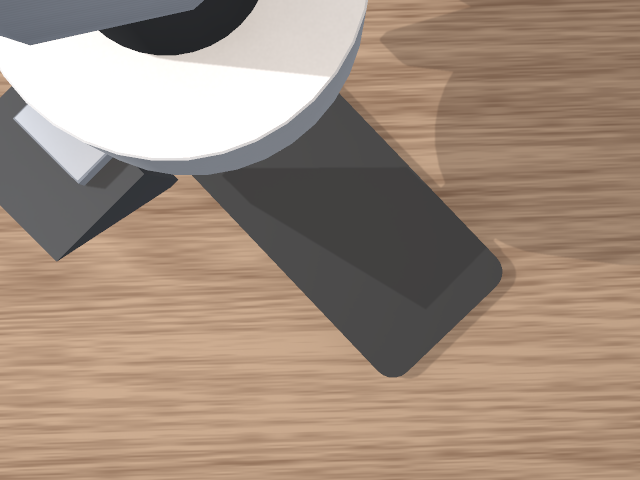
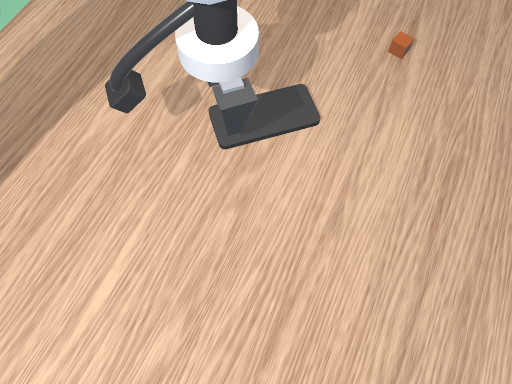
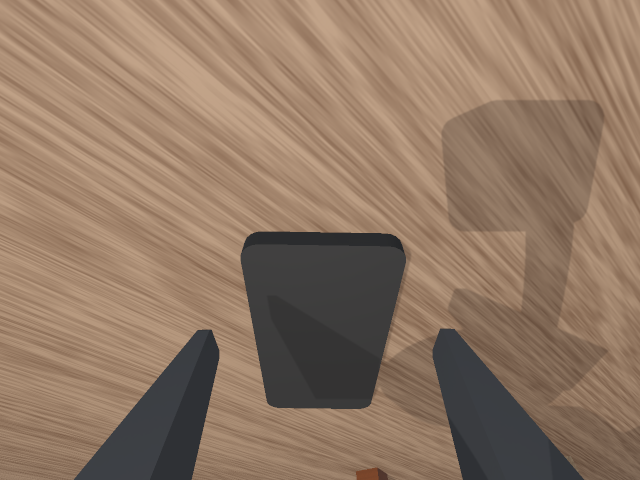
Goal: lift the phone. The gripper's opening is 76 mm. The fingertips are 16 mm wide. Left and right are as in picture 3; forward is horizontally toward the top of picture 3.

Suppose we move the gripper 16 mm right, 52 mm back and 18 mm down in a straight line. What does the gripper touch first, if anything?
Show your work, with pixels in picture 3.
Path of the gripper's tip: (325, 340) to (357, 370)
Height above the table: 40 mm to 22 mm
Nothing is in the way.
Answer: Nothing
